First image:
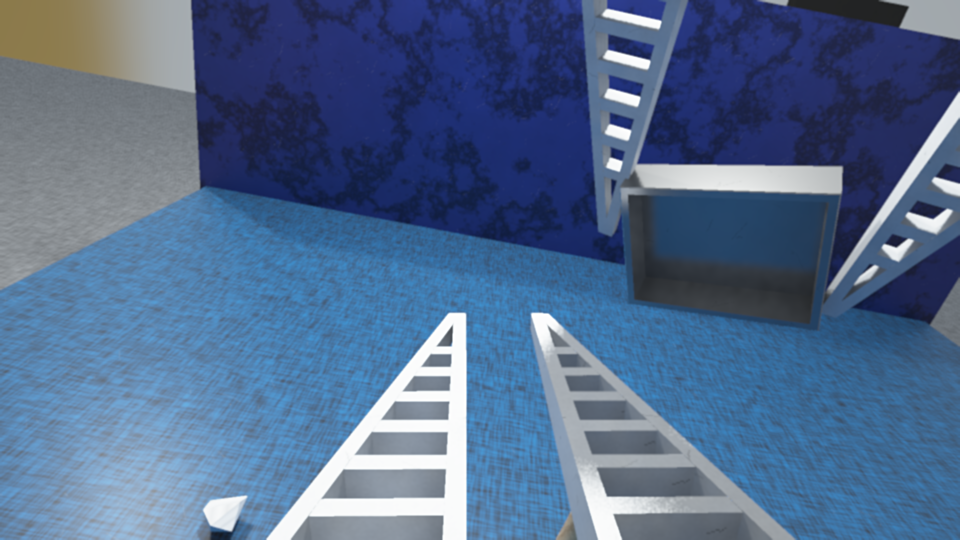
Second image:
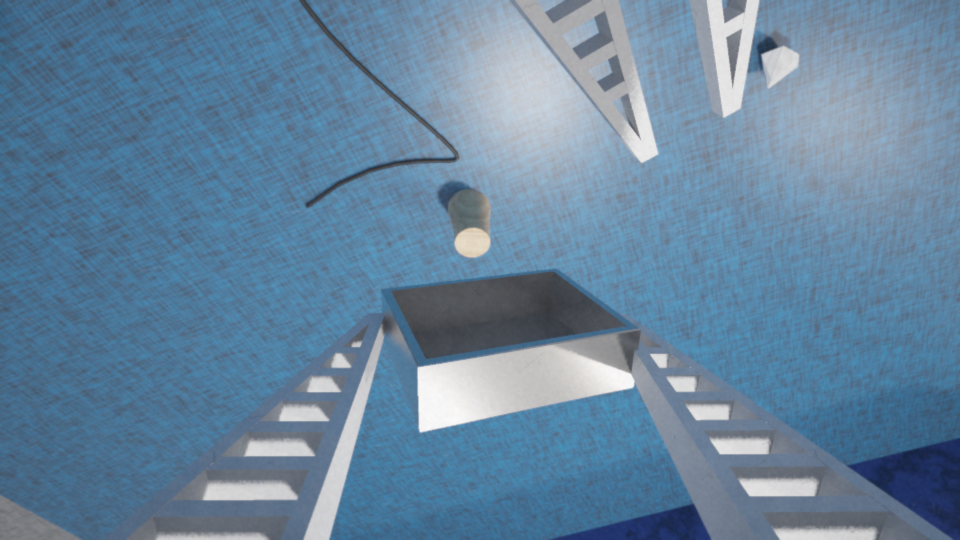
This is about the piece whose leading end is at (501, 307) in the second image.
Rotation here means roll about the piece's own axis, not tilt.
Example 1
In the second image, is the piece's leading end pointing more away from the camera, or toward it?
Toward

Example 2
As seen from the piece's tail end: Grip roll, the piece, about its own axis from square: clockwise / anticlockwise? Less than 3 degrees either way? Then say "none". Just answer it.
Clockwise

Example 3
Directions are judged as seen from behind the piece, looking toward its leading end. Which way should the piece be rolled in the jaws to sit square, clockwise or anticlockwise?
Anticlockwise

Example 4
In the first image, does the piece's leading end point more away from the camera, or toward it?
Toward

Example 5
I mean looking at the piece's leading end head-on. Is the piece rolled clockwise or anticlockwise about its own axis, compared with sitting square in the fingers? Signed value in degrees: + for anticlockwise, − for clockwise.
18

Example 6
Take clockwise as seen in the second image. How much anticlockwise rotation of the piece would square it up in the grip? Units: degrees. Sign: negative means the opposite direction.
-18
